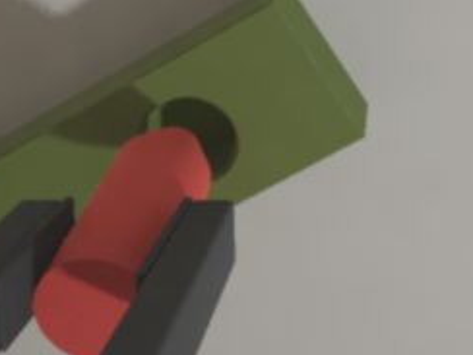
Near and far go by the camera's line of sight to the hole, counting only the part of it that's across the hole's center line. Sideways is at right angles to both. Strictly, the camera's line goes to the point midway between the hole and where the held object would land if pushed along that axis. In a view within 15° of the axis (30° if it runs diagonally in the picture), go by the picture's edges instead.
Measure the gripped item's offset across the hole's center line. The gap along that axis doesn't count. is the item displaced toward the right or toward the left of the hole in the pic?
toward the left

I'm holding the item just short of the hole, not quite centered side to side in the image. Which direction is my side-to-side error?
Leftward.

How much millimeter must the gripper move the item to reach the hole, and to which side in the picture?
1.6 mm to the right
